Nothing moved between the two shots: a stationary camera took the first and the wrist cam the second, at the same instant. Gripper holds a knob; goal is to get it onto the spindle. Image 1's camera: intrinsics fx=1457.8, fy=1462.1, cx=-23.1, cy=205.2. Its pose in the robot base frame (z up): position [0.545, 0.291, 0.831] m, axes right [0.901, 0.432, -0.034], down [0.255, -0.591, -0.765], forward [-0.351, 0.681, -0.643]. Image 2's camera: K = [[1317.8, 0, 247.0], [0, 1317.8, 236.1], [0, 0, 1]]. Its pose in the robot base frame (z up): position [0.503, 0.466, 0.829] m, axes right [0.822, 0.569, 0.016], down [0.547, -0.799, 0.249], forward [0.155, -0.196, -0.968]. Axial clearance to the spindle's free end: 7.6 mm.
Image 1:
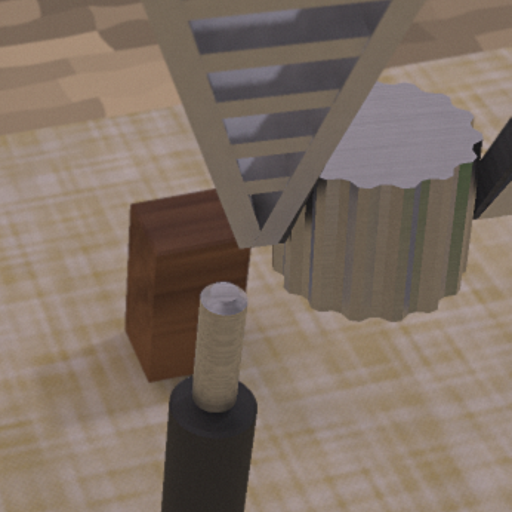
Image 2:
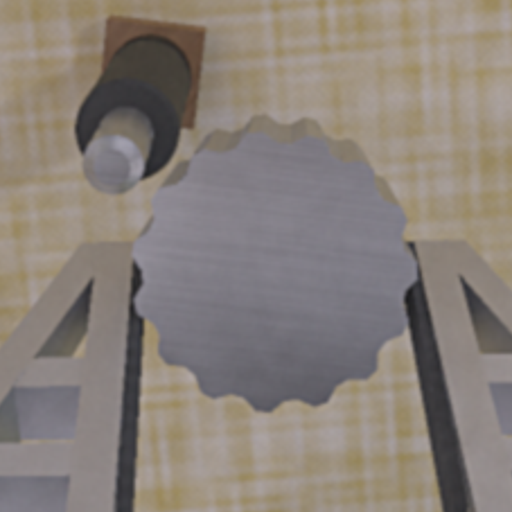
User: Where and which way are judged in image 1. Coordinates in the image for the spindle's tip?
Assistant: [224, 291]

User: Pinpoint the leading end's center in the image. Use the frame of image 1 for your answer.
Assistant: [367, 261]

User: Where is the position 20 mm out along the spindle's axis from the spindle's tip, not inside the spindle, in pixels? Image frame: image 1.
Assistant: [236, 179]

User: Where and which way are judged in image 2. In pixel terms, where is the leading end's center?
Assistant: [276, 235]

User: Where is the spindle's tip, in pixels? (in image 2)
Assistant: [111, 167]

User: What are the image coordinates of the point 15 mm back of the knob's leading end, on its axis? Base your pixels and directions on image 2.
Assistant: [274, 262]

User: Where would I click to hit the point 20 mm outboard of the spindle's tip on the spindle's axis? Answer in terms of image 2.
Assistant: [93, 210]

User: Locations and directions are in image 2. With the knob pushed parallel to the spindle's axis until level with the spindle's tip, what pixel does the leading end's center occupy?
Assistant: [273, 218]

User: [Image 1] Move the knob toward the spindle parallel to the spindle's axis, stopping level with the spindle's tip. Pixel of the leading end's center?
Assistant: [359, 303]

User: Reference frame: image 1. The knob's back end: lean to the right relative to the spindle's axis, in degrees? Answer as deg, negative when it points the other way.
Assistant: -4

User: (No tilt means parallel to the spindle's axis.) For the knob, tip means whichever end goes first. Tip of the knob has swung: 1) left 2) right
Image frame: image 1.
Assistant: 2

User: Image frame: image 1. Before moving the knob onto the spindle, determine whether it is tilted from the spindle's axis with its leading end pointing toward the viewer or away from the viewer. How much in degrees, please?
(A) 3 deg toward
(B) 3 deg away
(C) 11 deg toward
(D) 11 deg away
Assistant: A
